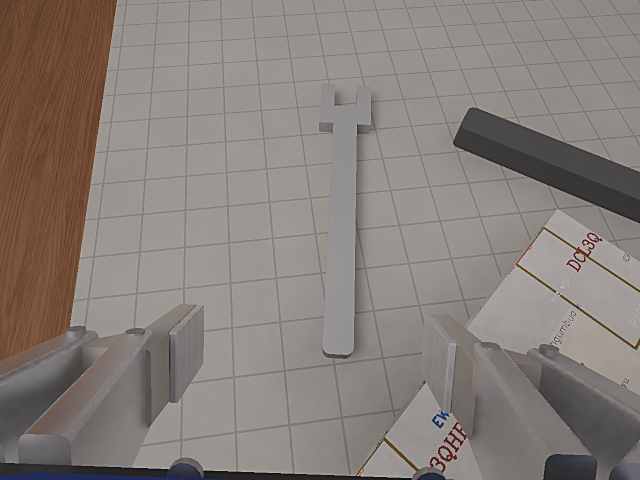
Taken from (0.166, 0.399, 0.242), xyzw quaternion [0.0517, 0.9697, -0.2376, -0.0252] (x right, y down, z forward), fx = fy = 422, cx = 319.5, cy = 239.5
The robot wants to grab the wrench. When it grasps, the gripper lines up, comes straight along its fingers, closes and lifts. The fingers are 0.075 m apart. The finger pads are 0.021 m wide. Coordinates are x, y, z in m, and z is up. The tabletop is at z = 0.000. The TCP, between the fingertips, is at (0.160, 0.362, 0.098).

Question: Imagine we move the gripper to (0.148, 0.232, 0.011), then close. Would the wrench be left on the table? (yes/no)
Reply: no
